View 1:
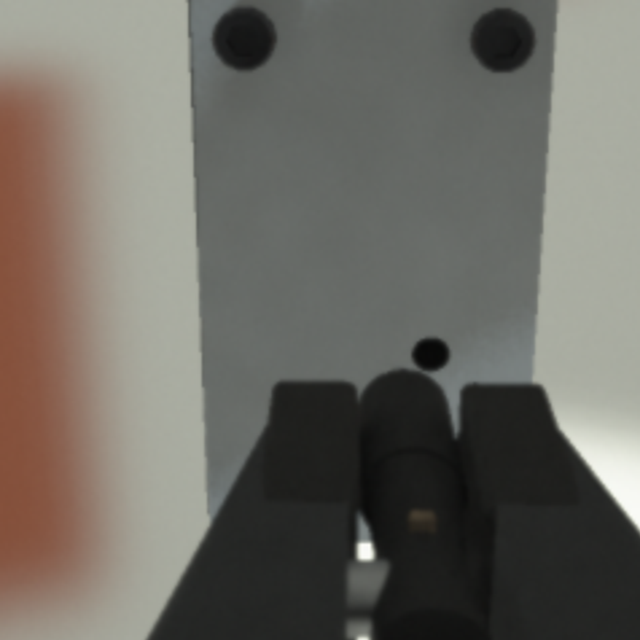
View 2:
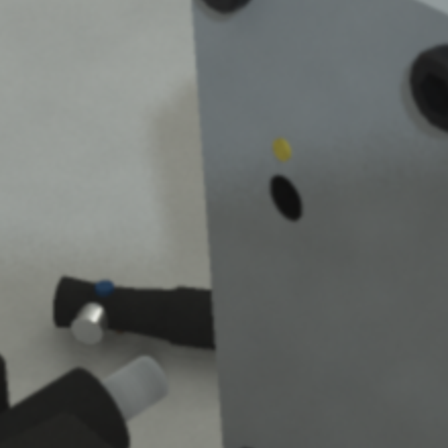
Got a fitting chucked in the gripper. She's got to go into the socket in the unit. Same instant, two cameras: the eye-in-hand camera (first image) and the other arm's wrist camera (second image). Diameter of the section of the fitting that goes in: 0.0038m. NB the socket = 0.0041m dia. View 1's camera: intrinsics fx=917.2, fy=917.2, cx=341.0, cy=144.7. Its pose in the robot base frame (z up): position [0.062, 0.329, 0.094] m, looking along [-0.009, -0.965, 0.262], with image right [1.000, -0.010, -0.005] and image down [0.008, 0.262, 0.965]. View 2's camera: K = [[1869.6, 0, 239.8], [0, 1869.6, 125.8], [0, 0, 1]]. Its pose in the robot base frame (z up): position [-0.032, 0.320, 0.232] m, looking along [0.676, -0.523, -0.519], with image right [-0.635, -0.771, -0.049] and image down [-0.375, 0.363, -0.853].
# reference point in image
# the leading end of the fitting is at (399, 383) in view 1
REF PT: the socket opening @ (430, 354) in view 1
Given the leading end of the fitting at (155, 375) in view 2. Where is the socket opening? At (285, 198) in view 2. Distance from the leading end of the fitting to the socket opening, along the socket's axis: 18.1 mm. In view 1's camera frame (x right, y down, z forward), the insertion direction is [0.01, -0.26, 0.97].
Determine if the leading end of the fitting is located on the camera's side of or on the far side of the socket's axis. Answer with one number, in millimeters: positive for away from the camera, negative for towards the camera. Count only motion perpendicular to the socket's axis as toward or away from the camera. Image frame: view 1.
-7.3
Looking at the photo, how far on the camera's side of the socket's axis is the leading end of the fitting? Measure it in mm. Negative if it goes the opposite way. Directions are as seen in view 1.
7.3
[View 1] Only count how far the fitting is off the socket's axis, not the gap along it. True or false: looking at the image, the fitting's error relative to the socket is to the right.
False
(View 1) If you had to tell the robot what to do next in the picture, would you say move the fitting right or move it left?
I'd say move it right.
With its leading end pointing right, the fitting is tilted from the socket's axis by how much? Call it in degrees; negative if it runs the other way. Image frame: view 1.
-1
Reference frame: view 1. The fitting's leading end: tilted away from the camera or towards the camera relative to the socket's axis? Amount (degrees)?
5° away
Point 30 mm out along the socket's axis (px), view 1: (461, 534)
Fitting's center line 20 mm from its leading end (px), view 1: (414, 509)
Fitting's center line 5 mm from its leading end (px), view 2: (105, 407)
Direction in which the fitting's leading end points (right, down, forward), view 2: [0.76, -0.43, 0.48]
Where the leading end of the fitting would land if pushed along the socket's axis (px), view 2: (323, 284)
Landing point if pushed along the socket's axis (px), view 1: (391, 299)
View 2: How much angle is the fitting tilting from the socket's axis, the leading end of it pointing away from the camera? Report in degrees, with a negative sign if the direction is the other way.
-3
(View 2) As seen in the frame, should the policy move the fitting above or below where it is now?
Above
